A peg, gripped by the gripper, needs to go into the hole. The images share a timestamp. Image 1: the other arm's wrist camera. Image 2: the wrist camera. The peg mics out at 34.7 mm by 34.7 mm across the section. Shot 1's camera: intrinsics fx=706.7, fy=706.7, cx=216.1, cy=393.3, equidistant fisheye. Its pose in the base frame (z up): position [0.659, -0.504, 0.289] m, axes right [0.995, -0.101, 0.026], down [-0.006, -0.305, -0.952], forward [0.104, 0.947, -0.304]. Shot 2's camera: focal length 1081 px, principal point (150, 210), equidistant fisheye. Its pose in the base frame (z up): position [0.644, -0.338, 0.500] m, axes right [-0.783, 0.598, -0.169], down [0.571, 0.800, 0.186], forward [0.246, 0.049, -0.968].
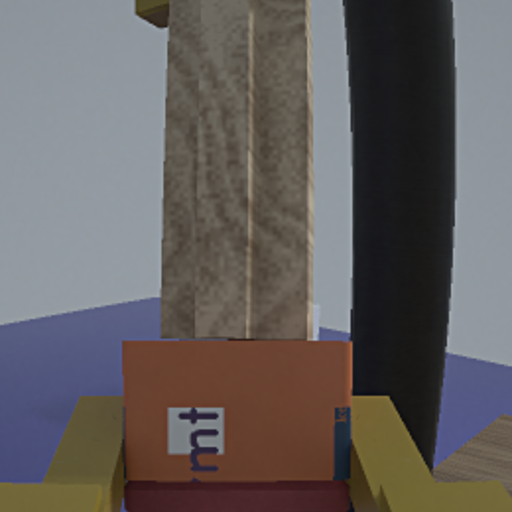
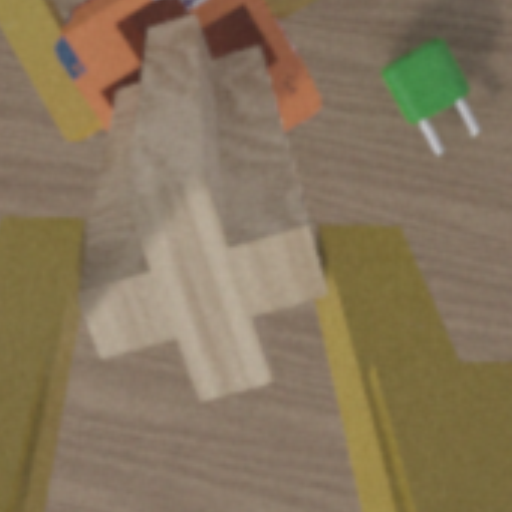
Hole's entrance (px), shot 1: (235, 342)
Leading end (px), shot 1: (237, 339)
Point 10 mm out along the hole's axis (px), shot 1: (235, 299)
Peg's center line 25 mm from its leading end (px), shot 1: (238, 235)
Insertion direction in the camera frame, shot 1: [0.00, 1.00, 0.06]
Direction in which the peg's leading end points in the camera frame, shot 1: [-0.02, 1.00, 0.06]
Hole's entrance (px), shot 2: (189, 75)
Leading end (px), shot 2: (195, 90)
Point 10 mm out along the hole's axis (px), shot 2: (190, 87)
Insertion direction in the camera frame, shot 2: [0.02, -0.38, 0.93]
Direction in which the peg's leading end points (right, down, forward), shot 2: [0.03, -0.38, 0.92]
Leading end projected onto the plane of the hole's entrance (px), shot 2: (195, 89)
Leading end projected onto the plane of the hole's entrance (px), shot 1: (237, 342)
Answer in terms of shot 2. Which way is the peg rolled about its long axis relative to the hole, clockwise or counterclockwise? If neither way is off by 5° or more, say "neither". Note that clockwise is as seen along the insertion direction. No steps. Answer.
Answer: Clockwise
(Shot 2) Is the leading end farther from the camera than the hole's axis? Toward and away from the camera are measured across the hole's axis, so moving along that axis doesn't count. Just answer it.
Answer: Yes
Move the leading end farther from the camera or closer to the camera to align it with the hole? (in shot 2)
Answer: Closer
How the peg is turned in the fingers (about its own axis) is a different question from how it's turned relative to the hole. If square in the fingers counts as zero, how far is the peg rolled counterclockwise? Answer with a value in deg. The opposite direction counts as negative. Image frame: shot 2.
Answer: 19
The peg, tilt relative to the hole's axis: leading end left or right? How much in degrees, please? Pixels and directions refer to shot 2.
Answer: 1° right
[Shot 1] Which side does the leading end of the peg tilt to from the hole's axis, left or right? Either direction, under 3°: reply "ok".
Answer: ok
